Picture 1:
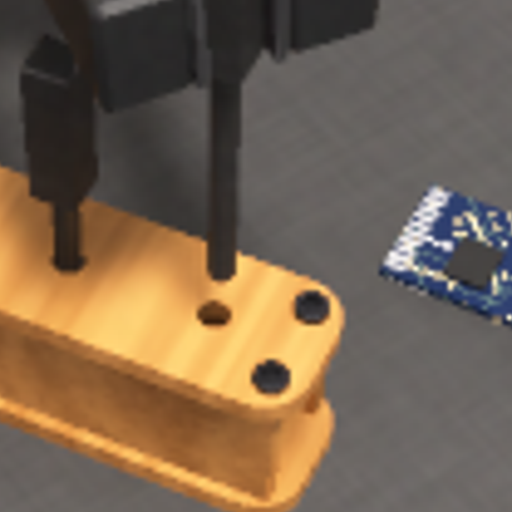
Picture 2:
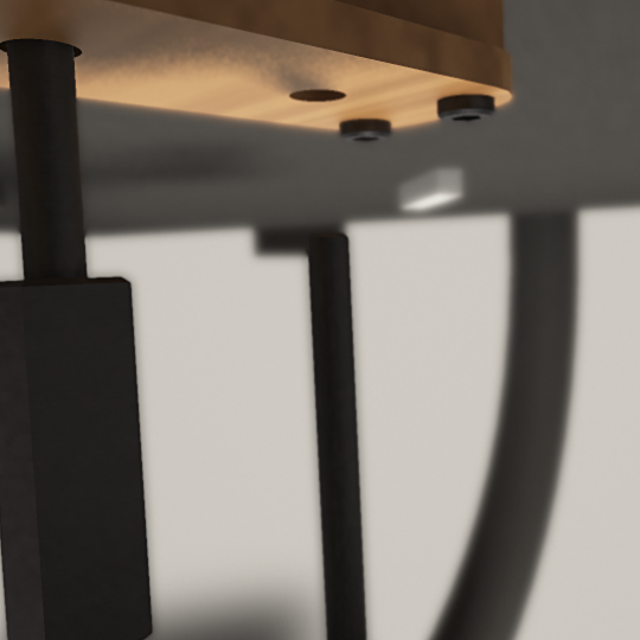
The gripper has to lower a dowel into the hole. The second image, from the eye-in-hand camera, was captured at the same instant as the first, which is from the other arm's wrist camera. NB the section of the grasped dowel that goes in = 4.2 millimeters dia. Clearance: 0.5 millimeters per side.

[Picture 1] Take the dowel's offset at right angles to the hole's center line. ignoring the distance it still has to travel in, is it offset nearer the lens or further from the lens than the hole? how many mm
nearer the lens, 2.4 mm
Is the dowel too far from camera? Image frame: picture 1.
No
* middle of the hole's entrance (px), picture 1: [214, 314]
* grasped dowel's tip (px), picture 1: [221, 272]
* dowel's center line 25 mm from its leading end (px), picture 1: [224, 154]
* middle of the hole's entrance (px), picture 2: [317, 95]
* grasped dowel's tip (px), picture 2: [327, 234]
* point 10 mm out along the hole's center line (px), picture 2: [322, 203]
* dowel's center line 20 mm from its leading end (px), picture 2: [337, 436]
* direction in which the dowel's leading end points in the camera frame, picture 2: [-0.04, -1.00, -0.06]
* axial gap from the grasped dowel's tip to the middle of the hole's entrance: 12.8 mm
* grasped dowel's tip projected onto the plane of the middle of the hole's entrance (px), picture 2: [321, 101]
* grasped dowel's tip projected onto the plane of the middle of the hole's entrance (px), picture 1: [220, 327]
